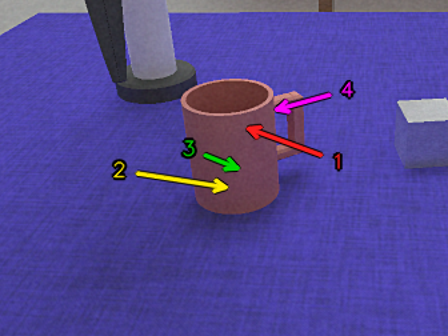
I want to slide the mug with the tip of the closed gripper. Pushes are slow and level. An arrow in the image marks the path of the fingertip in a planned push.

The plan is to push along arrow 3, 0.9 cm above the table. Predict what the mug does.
It slides, and turns clockwise by about 15° (seen from above).
